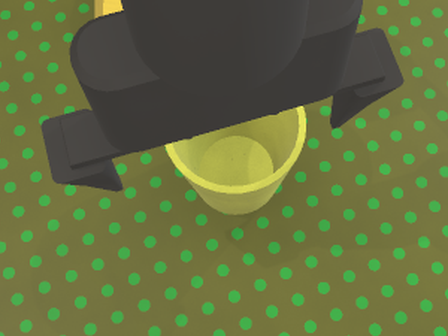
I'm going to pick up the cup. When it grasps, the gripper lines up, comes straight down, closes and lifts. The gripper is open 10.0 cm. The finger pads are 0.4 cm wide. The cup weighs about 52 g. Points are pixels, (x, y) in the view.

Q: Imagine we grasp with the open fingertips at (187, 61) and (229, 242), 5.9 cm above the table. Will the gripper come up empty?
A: No
